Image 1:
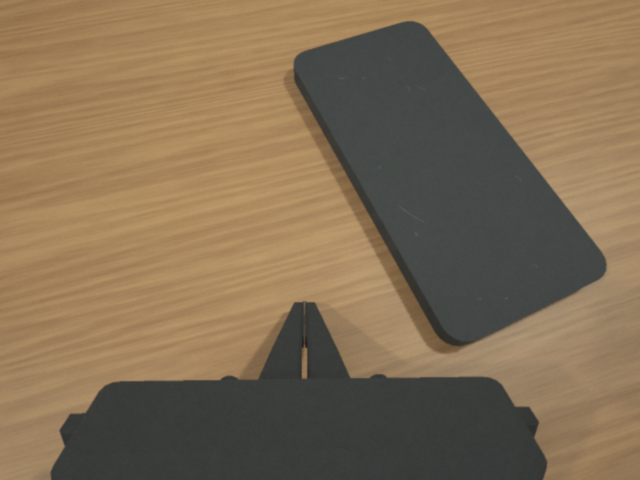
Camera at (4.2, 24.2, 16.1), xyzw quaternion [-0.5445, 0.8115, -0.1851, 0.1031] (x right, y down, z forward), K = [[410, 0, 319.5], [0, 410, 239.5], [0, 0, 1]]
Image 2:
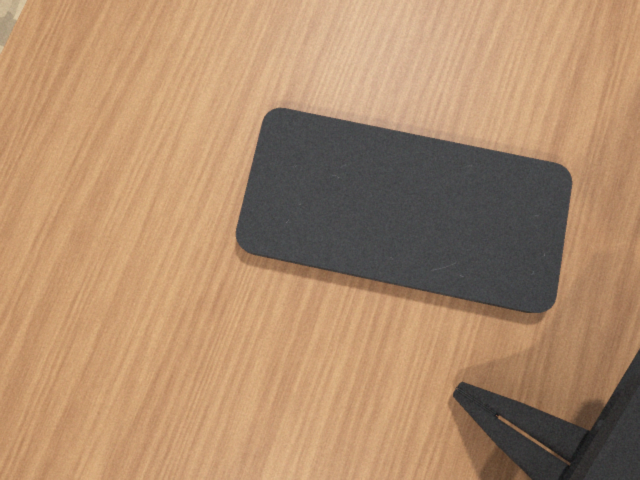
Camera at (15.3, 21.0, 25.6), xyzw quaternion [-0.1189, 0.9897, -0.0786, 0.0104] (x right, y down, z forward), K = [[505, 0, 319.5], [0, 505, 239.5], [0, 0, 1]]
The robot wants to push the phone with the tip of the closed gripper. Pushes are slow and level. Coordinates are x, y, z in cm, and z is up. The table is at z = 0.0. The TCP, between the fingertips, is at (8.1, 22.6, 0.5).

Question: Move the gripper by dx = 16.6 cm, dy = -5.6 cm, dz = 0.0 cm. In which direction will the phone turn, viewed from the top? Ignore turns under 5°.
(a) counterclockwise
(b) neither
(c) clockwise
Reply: b

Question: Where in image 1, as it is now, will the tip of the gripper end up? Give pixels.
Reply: (287, 2)

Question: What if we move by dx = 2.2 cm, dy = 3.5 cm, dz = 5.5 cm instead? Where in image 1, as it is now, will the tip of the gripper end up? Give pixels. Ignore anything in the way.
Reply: (154, 226)

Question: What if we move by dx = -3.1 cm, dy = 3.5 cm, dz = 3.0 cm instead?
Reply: (227, 425)
